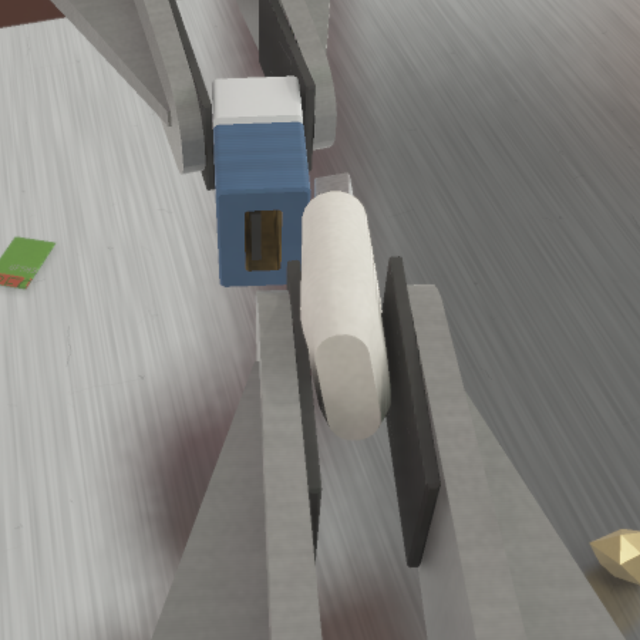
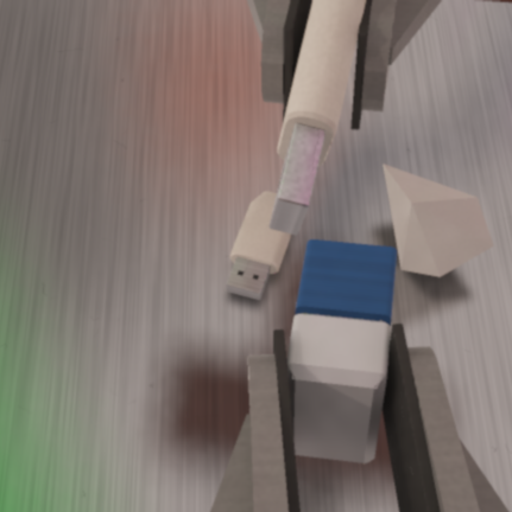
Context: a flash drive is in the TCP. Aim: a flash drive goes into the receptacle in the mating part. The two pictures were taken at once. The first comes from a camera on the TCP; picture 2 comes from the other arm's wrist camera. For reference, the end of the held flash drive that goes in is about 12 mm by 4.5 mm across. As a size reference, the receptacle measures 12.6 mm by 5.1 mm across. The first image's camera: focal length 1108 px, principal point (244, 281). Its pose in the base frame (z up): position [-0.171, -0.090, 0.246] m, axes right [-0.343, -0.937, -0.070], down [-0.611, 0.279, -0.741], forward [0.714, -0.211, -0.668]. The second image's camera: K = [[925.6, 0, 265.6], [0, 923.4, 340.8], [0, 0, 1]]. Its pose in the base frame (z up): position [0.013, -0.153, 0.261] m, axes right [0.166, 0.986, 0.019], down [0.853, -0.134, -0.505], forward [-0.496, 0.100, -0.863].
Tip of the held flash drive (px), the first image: (339, 217)
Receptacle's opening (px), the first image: (263, 241)
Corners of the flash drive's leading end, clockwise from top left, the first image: (314, 177), (349, 171), (363, 256), (329, 261)
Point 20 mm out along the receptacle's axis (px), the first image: (271, 360)
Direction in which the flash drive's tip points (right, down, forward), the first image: [0.06, -0.44, 0.89]
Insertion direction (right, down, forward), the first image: [-0.04, -0.77, 0.63]
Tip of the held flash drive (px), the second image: (287, 218)
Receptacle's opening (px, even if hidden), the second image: (348, 290)
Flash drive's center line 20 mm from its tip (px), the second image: (316, 95)
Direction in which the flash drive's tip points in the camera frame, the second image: [-0.22, 0.95, -0.24]
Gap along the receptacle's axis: 4 mm
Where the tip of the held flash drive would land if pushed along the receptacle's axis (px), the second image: (283, 239)
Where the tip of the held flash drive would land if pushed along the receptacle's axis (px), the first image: (336, 193)

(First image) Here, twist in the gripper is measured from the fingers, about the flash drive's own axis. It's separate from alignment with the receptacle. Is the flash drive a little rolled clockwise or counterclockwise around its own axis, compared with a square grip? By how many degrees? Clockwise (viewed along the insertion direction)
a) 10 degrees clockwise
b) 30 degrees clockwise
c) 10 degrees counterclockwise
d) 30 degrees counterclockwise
c

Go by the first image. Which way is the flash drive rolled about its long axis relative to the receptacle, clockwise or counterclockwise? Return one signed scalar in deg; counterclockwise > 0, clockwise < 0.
11

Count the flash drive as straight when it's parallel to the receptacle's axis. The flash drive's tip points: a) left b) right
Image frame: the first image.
b

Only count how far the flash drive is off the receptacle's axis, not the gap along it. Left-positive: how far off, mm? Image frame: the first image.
-10 mm

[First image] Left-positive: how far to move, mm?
10 mm

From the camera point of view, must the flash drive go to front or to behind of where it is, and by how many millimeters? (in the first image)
To behind, 8 mm

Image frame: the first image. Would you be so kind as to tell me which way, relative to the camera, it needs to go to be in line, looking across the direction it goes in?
Away from the camera

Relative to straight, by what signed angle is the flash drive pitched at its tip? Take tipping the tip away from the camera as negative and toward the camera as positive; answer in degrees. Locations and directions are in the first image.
-25°

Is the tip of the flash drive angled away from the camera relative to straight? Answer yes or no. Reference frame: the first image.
yes

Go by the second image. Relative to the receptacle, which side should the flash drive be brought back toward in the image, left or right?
Right

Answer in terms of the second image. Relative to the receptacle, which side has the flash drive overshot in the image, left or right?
Left
